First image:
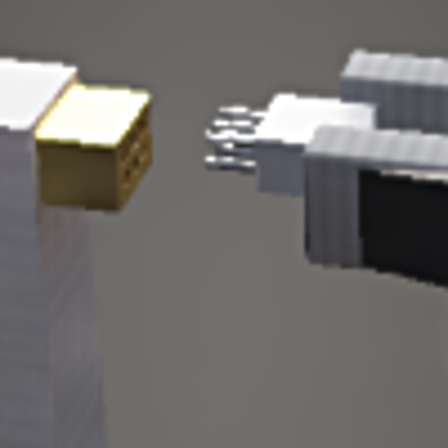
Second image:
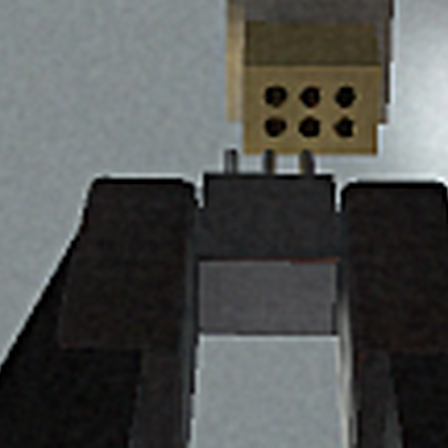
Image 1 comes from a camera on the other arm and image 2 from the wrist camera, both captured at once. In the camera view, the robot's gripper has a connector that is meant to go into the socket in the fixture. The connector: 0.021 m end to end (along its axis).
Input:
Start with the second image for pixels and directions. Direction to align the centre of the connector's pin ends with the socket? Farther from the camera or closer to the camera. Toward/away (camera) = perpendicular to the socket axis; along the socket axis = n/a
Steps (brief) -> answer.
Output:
The second image: tip at (268, 171), socket at (310, 112)
The first image: tip at (215, 137), socket at (134, 153)
Let g be the gap along the axis, d the offset away from the second image's camera, and s the offset to the right in the second image
s ≈ -4.2 mm
In the second image it looks 5.5 mm out along the axis: 0.46 g + 0.89 d + 0.03 s = 5.5
In the first image it looks 10.4 mm out along the axis: 0.95 g - 0.17 d - 0.26 s = 10.4
Solving: g = 10.0 mm, d = 1.2 mm
Final answer: Closer
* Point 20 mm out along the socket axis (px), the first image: (281, 169)
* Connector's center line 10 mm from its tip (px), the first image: (289, 145)
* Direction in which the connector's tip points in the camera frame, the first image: [-0.95, -0.05, 0.32]
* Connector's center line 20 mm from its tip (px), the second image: (267, 293)
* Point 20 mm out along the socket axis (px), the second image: (315, 217)
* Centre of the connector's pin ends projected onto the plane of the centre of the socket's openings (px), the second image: (269, 122)
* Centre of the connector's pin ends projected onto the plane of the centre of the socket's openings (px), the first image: (143, 130)
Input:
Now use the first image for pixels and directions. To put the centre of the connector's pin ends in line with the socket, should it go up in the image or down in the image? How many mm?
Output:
Down, 3.2 mm
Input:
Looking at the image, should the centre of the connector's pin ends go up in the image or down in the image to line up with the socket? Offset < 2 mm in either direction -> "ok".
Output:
Down
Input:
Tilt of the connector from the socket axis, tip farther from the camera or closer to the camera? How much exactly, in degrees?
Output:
0°
